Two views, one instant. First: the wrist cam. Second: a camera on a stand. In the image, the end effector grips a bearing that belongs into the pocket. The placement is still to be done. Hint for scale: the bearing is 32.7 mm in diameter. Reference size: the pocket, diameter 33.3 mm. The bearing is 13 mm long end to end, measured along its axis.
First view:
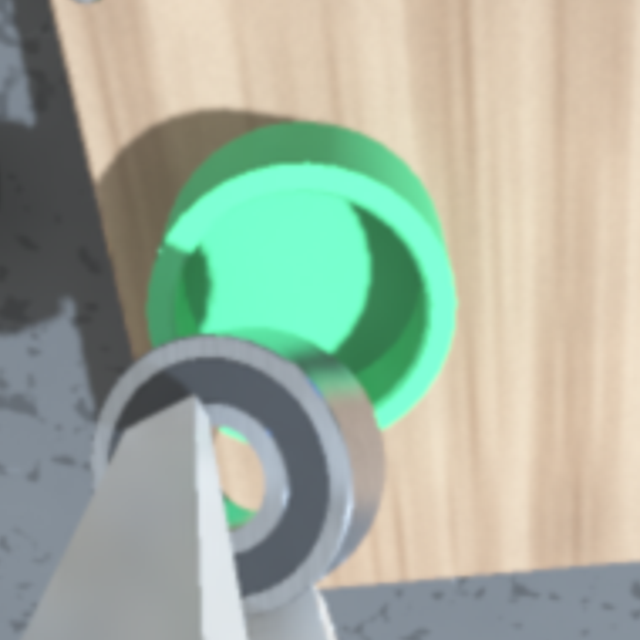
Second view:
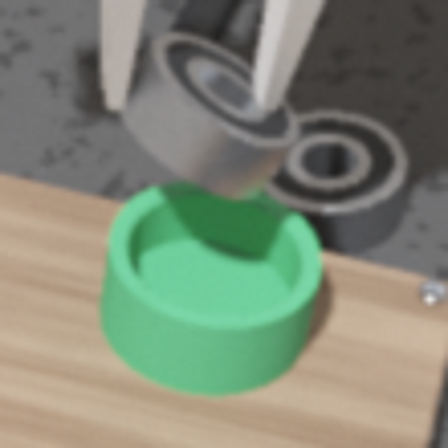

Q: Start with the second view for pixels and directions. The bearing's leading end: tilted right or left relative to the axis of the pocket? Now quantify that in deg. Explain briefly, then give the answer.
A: Leading end at [190, 140]
10 mm back along its center line: [219, 100]
If it were straight, that would be at [197, 100]
The difference has a component of 21.9 px right
At about 5.4 px/mm, that's 21.9 / 5.4 = 4.1 mm
Its rear end leans asin(4.1 / 10) = 24° that way, so its leading end points left
Answer: 24° left

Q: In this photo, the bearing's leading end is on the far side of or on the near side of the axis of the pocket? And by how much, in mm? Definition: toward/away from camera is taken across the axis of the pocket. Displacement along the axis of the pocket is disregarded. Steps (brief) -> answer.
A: The second view: leading end at [190, 140], pocket at [215, 252]
The first view: leading end at [257, 461], pocket at [299, 319]
Let g be the gap along the axis, d the offset away from the second view's camera, and s the offset to the right in the second view
s ≈ -8.1 mm
In the second view it looks 19.7 mm out along the axis: 0.73 g + 0.68 d + 0.01 s = 19.7
In the first view it looks -4.4 mm across the axis (right is positive): -0.96 d - 0.27 s = -4.4
Solving: g = 20.7 mm, d = 6.9 mm
Answer: 6.9 mm to the far side

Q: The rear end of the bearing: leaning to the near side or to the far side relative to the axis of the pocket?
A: far side
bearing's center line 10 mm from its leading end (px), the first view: [223, 476]
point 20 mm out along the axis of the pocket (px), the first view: [296, 390]
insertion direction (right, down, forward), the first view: [0.07, -0.59, 0.81]
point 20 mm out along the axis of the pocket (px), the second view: [229, 174]
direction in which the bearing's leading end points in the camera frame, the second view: [-0.55, 0.72, 0.42]
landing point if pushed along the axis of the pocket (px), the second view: [177, 220]
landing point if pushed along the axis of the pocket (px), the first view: [264, 383]

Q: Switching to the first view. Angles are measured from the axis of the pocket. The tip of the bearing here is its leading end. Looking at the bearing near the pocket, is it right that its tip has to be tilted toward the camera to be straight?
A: Yes

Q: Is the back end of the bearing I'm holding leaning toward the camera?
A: Yes.
